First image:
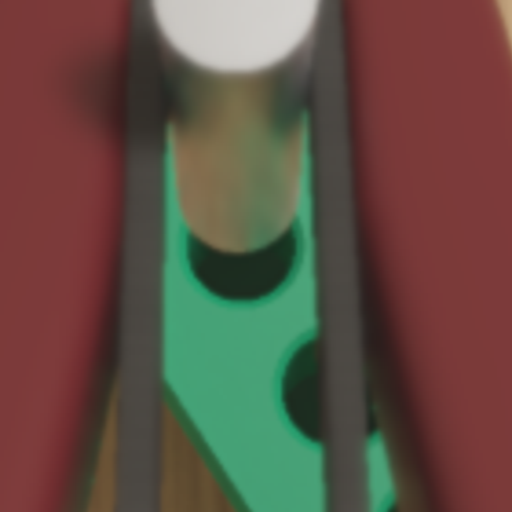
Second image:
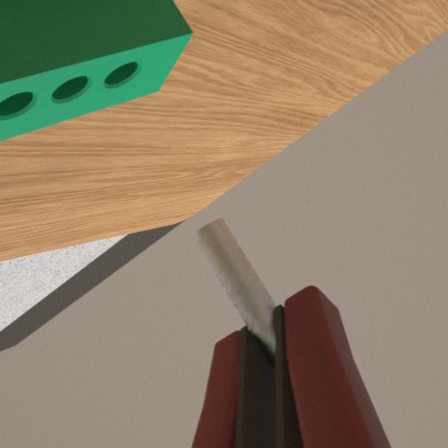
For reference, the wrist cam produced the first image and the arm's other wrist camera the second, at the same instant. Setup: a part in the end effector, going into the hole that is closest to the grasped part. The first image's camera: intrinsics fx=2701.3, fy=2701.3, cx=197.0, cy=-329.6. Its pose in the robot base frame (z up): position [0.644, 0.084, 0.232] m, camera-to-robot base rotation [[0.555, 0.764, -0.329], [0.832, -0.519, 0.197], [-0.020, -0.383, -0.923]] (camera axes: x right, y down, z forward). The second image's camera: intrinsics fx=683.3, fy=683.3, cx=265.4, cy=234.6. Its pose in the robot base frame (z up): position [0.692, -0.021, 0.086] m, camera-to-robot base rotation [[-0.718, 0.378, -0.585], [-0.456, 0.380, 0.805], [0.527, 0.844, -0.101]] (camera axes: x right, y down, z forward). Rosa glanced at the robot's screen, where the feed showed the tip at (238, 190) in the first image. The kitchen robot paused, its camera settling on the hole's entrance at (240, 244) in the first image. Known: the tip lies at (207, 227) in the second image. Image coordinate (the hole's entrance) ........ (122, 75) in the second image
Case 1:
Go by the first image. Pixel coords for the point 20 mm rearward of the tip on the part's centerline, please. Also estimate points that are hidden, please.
(237, 115)
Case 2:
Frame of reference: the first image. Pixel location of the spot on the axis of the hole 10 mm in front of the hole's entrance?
(240, 219)
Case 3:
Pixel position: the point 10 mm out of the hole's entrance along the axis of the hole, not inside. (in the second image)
(145, 112)
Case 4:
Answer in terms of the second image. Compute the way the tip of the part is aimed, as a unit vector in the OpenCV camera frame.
[-0.53, -0.85, 0.10]
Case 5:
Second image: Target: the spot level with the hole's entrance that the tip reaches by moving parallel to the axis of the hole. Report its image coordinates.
(112, 73)
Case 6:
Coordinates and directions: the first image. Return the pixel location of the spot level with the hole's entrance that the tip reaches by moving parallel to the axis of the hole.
(241, 298)
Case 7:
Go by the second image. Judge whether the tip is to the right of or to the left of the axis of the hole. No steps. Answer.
Left
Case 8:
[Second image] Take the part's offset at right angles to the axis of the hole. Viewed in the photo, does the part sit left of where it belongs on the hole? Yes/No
Yes
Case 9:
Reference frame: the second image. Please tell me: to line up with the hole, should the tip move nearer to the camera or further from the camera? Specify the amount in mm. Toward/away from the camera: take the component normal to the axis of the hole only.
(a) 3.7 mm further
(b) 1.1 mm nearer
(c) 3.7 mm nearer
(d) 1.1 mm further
a
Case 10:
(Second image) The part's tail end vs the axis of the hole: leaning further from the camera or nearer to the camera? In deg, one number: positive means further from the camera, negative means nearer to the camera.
0
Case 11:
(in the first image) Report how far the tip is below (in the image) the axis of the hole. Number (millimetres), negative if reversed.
4.1
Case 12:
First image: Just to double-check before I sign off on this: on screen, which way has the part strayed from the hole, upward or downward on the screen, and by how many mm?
Downward, 4.1 mm
